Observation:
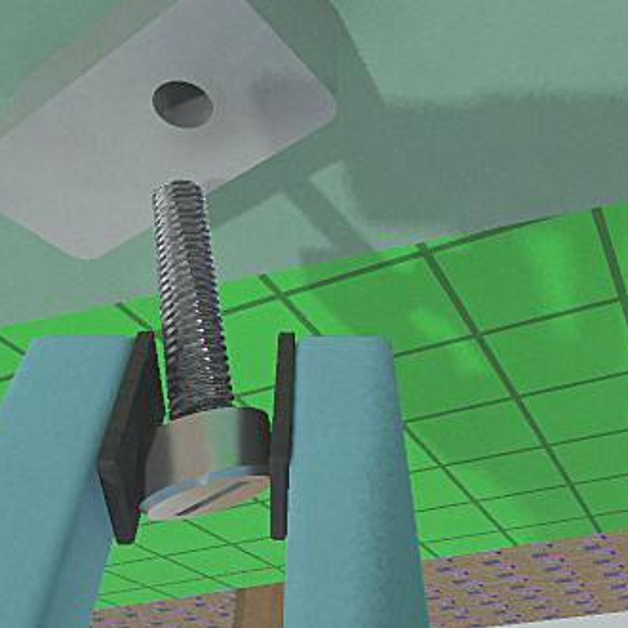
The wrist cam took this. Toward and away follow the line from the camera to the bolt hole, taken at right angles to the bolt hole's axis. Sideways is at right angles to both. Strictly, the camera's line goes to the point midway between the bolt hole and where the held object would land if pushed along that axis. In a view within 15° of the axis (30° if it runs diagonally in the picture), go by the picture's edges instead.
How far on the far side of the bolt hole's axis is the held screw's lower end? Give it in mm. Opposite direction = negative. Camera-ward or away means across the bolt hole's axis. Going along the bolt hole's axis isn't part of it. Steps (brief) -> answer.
Tip at [177, 193], bolt hole at [182, 105]
Gap along the axis ≈ 7.9 mm
Pushed straight in, it lands at [188, 159]
Its miss has a component of 50.1 px further from the camera
Scale that way ≈ 4.73 px/mm
Offset = 50.1 / 4.73 = 10.6 mm
Final answer: 10.6

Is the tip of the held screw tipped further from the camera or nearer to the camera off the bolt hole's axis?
Nearer

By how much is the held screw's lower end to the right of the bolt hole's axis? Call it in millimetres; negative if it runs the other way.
3.4
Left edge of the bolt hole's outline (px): [153, 95]
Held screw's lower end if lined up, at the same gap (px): [170, 138]
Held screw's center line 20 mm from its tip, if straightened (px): [143, 304]
